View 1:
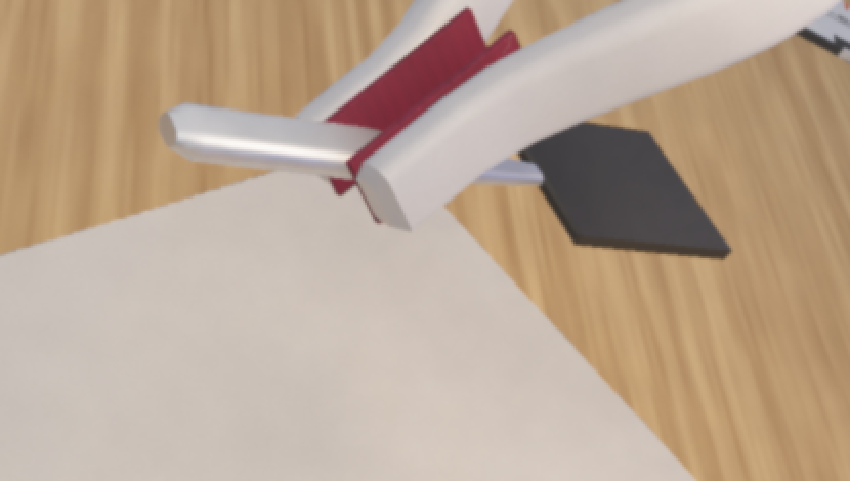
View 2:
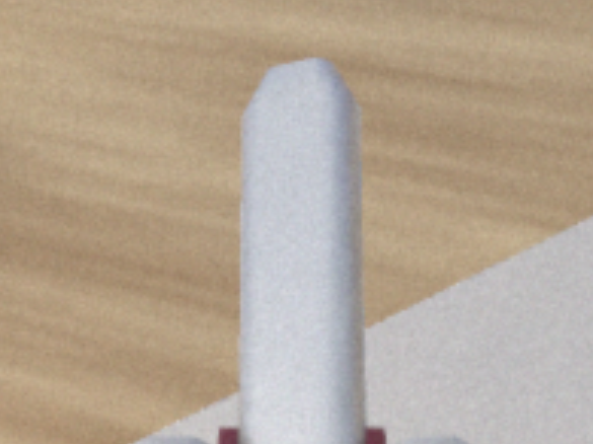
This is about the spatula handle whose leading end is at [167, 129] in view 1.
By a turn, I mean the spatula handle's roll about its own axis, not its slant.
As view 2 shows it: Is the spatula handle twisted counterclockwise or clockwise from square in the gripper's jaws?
Counterclockwise
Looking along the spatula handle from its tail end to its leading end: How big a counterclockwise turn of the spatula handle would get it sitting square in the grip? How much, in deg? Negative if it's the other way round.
-23.9
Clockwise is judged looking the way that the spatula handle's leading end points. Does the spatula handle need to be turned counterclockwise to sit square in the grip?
No
